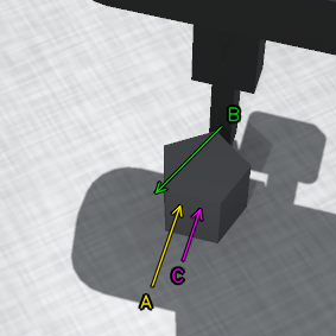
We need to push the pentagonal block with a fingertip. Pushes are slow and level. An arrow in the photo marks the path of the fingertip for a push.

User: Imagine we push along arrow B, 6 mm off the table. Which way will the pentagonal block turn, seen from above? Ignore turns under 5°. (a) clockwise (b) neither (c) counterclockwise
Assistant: c
